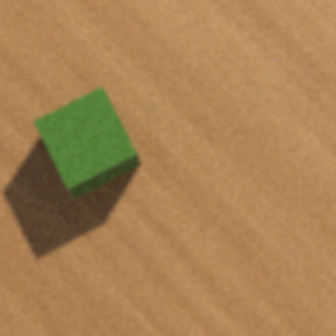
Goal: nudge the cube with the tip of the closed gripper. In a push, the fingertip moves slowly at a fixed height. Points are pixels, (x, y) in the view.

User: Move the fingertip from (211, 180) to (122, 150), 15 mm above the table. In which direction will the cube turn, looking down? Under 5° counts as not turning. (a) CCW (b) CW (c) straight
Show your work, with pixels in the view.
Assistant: In the view, it goes mostly left.
The center of mass is at (88, 143).
The push's line passes through the center of mass.
Pushing left, through the center of mass, slides it with almost no turn.
Answer: c
